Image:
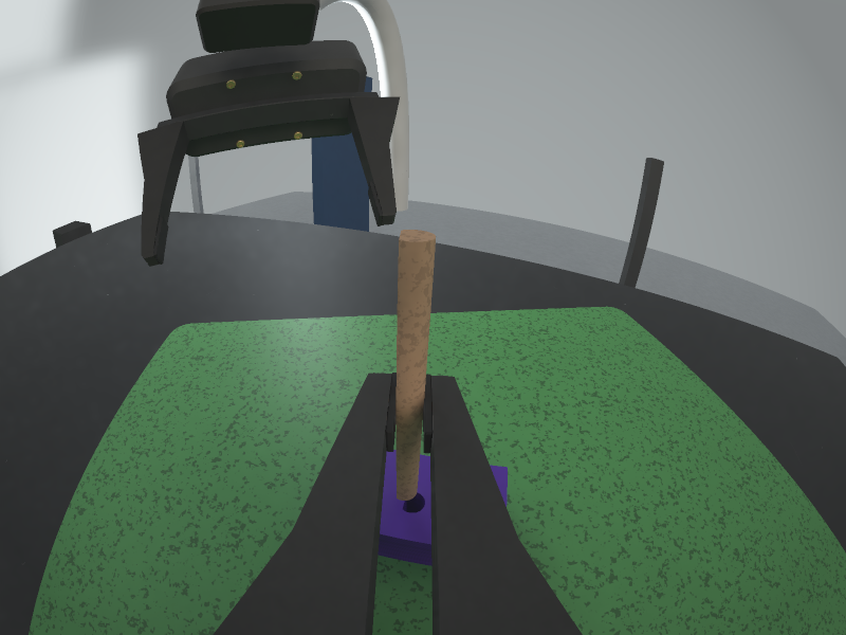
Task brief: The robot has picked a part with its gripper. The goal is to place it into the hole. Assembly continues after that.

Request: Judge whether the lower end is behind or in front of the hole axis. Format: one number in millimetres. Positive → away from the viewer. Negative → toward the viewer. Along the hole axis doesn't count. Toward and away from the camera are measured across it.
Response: +2
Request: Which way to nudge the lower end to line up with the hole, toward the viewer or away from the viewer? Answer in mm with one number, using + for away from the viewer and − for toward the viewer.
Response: -2
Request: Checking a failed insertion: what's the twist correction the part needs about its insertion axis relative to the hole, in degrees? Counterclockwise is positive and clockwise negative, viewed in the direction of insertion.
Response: -11°
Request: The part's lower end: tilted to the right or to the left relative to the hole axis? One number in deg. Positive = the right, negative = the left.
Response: 0
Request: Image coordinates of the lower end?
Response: (404, 489)
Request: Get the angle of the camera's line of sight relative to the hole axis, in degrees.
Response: 30
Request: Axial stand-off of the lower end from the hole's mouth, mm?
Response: 5 mm
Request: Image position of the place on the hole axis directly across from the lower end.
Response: (412, 494)
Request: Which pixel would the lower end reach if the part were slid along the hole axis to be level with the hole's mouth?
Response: (404, 497)
